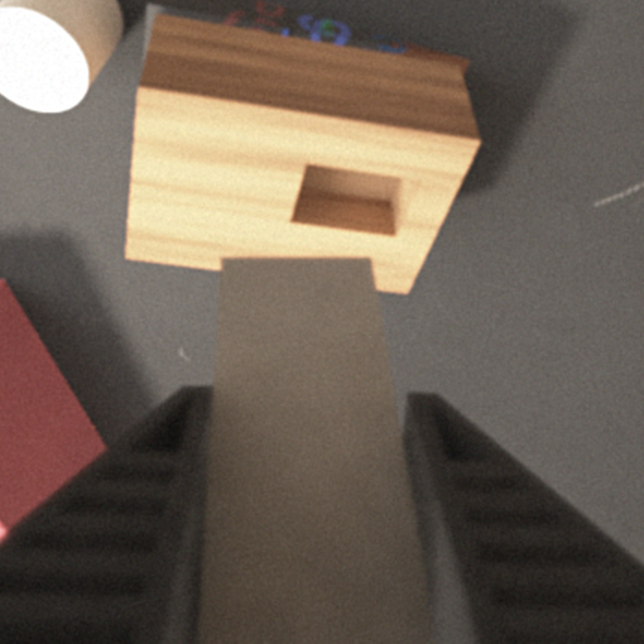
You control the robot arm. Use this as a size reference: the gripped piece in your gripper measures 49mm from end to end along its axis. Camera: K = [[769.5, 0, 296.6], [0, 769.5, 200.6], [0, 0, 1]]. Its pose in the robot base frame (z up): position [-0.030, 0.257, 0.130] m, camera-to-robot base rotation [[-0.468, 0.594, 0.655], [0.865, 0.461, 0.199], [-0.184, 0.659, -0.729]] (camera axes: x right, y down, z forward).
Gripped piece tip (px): [294, 294]
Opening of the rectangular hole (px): [353, 202]
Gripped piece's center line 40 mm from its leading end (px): [309, 578]
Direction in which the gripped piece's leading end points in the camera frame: [-0.04, -0.62, 0.78]
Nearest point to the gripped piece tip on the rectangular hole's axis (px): [366, 348]
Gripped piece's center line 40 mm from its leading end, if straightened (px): [297, 596]
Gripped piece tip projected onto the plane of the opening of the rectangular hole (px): [293, 148]
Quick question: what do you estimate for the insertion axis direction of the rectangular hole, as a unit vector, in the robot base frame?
[0.06, -0.19, -0.98]
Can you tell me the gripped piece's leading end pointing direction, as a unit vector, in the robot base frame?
[0.16, -0.16, -0.97]
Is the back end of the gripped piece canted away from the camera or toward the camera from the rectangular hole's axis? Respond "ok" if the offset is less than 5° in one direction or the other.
Toward
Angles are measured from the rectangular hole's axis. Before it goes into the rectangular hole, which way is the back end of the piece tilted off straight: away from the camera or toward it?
The back end is tilted 6° toward the camera.
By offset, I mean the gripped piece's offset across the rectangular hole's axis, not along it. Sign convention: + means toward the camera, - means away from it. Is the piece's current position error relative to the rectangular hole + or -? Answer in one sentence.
The error is +.
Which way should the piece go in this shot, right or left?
It should go right.
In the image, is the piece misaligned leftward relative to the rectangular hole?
Yes
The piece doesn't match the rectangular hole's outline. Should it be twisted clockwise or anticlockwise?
clockwise
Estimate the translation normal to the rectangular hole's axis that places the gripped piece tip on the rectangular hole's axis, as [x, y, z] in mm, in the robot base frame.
[6.5, 15.5, -2.6]
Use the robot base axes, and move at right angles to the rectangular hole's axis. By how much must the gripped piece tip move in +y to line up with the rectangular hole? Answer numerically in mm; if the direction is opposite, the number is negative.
15.5
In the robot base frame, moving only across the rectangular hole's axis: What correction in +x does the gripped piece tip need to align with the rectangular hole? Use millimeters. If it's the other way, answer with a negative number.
6.5
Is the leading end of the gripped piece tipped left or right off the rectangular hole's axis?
Left
